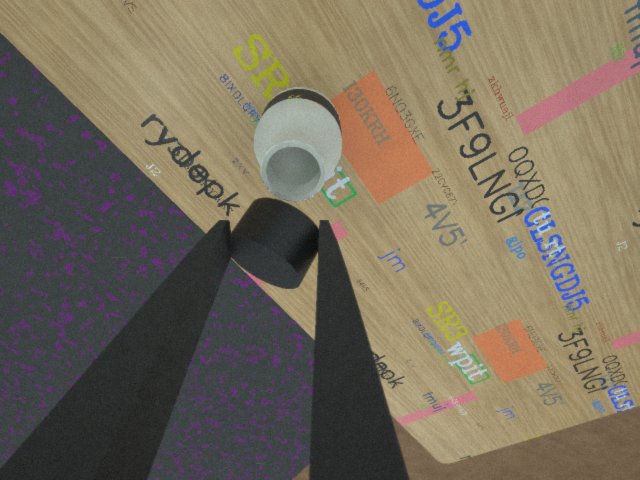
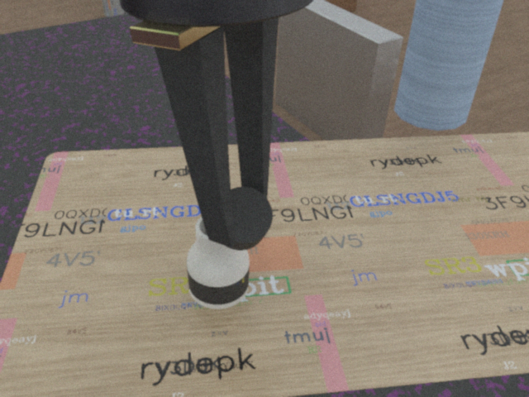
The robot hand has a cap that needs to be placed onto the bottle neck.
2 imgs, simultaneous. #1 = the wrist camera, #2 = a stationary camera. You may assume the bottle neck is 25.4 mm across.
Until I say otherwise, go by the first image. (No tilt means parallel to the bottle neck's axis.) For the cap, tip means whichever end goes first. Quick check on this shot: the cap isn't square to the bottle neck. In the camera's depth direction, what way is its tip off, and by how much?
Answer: Toward the camera, 28°

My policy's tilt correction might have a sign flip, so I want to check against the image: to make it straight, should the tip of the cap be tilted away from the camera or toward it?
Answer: The tip should be tilted away from the camera.

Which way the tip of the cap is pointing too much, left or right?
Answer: It points too much to the right.

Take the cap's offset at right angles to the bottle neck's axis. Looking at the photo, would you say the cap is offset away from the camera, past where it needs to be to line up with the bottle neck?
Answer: Yes

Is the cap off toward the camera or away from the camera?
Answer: away from the camera

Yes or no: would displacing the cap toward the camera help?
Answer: Yes
